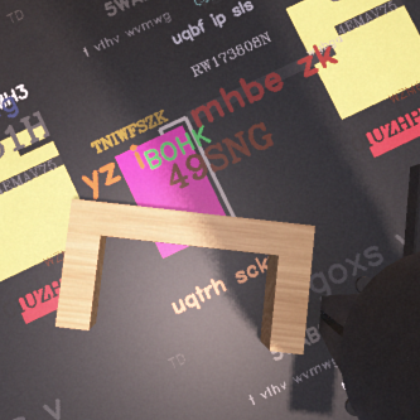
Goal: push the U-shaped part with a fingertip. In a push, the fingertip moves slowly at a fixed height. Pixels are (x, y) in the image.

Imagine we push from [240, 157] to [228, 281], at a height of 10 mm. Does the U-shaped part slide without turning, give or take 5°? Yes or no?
No
